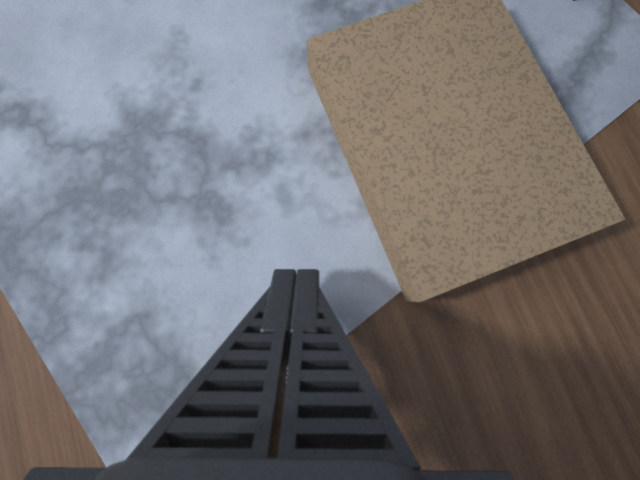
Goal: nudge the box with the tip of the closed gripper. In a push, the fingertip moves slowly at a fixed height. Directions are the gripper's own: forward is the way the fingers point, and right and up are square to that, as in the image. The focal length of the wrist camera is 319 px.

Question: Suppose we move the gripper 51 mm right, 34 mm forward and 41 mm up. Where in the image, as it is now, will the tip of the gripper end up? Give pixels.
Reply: [410, 167]

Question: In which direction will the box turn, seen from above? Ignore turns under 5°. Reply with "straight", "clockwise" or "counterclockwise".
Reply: straight

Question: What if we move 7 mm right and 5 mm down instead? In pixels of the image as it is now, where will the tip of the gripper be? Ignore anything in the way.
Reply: [314, 293]
